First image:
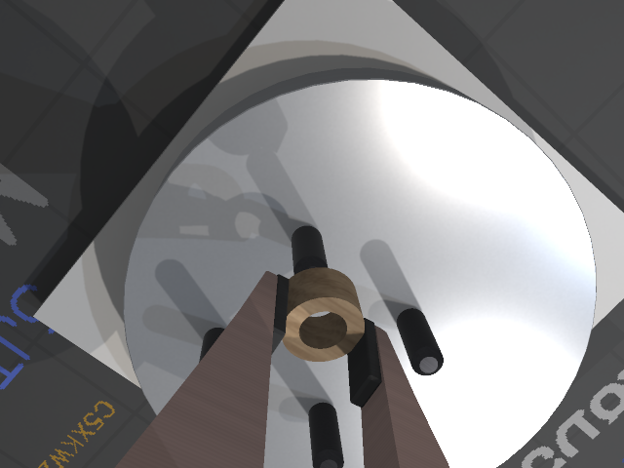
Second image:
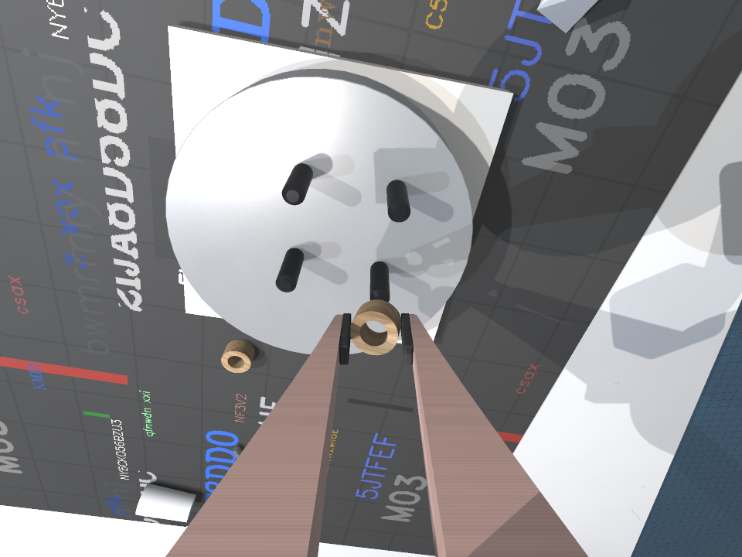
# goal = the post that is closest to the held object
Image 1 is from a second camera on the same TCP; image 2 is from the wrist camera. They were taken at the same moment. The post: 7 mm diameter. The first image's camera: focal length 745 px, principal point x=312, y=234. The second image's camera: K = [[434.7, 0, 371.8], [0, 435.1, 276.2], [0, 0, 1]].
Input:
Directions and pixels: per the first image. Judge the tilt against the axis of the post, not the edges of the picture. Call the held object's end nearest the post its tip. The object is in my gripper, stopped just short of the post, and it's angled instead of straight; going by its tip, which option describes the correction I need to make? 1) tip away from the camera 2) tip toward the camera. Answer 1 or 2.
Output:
1
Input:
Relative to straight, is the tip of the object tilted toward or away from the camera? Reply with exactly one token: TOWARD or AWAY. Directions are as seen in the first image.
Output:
TOWARD
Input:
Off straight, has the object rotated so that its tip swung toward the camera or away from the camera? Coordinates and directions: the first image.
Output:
Toward the camera
